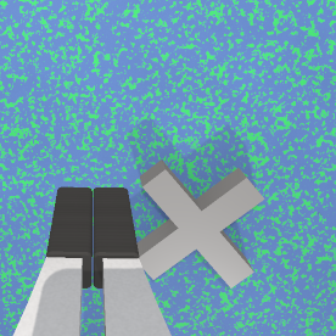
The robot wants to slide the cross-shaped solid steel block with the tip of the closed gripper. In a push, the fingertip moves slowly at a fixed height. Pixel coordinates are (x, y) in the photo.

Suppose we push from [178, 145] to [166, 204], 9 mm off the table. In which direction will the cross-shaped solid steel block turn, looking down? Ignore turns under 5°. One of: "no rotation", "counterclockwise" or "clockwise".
counterclockwise
